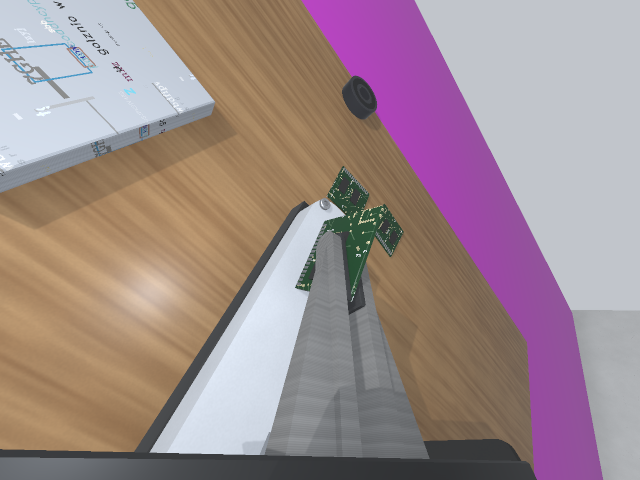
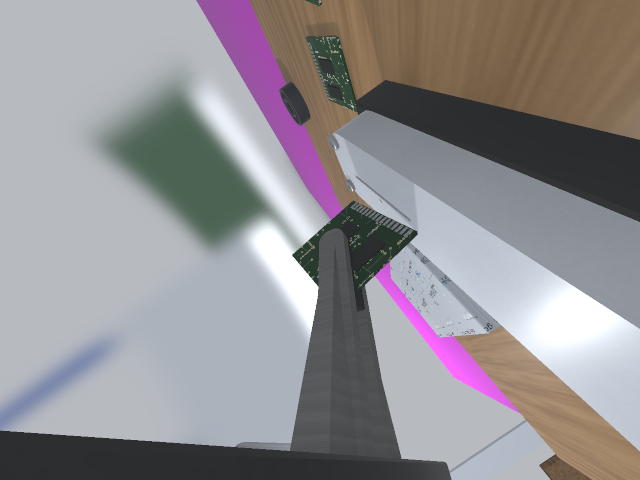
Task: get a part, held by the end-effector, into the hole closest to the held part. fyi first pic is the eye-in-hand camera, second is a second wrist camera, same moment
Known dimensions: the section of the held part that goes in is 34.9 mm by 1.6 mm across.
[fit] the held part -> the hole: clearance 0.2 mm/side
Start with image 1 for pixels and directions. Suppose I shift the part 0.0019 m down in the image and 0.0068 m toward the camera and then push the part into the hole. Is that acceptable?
Not yet. That move goes the wrong way. Swing the part's tail end 7° up in the image and 7° away from the camera, pivoting on its leading end. Twist it 8° clockwise, as seen from its tail end. Move the part 0.0019 m down in the image and 0.0068 m away from the camera. Then slide it straight in.
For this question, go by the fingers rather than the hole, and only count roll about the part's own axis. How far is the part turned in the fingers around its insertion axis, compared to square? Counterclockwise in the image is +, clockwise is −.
-3°
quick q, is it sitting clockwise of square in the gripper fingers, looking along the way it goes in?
yes
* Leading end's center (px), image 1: [311, 253]
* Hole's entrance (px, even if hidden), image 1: [319, 254]
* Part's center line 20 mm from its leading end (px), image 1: [337, 251]
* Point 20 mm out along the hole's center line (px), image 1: [347, 246]
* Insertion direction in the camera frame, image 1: [-0.59, 0.23, 0.77]
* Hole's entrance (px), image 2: [378, 195]
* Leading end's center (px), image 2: [381, 214]
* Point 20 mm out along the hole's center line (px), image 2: [336, 224]
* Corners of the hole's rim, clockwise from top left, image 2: [354, 173], [410, 219], [410, 222], [355, 177]
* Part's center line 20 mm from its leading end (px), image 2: [344, 248]
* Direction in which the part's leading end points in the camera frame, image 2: [0.74, -0.66, 0.12]
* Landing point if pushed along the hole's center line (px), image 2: [387, 210]
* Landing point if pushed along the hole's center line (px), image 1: [307, 254]
